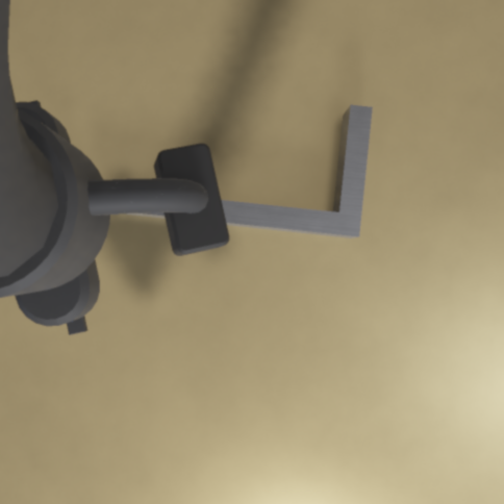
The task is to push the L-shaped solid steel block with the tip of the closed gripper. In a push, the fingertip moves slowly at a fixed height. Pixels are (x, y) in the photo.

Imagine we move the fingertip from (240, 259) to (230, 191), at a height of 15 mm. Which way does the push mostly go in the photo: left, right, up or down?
up

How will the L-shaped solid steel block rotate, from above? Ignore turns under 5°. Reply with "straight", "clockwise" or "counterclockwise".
clockwise
